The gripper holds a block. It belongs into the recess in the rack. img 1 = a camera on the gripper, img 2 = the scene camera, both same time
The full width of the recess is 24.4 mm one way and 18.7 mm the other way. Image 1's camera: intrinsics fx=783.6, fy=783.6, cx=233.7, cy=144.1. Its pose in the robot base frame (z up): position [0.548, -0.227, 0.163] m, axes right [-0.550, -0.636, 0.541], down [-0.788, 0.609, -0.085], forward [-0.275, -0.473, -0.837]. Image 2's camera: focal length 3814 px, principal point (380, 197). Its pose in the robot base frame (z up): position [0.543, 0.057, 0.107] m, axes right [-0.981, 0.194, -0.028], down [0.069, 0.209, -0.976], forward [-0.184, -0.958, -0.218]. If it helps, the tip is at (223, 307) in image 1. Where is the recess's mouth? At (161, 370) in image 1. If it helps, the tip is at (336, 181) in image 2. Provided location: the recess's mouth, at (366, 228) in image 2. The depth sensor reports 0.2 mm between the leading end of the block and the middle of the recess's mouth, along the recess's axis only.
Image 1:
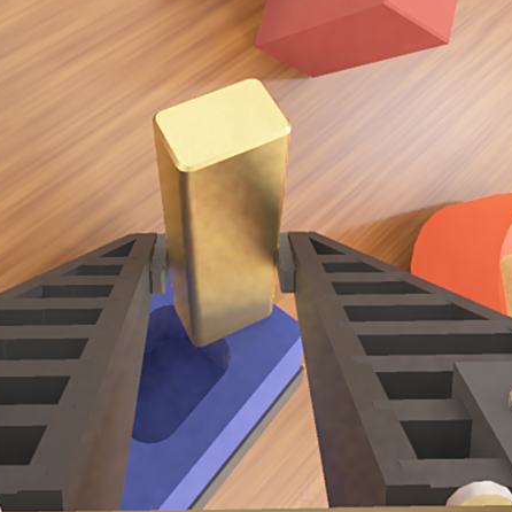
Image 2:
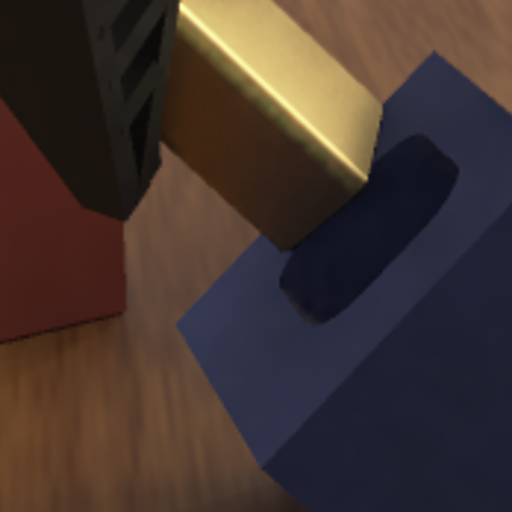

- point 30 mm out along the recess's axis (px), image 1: (148, 295)
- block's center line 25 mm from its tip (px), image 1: (222, 241)
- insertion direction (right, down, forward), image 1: [-0.01, 0.61, 0.79]
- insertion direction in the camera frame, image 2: [0.70, 0.65, 0.28]
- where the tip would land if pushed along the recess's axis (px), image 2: (337, 182)
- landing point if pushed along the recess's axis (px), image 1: (223, 308)
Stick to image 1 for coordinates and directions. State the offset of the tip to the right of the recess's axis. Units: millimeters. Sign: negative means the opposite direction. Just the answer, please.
12.5
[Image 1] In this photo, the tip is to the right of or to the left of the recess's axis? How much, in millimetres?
12.5 mm right
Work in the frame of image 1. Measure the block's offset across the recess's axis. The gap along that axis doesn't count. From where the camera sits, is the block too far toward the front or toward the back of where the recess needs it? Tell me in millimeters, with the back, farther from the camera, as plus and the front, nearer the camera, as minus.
+11.1 mm
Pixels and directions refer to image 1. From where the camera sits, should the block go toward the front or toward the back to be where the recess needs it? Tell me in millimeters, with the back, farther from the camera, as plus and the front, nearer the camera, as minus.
-11.1 mm
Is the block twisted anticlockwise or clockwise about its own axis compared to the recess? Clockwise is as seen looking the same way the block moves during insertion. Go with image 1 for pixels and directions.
clockwise
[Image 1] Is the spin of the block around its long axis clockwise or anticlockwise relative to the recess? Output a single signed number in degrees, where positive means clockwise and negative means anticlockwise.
24
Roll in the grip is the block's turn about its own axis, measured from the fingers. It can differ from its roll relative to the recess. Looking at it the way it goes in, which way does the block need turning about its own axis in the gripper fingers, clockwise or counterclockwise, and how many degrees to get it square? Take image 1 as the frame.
25° clockwise
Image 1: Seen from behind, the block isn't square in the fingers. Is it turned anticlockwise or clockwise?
anticlockwise
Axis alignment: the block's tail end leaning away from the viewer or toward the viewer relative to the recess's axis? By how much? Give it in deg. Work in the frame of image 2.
0°
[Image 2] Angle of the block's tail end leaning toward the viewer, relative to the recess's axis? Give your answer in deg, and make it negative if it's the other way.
0
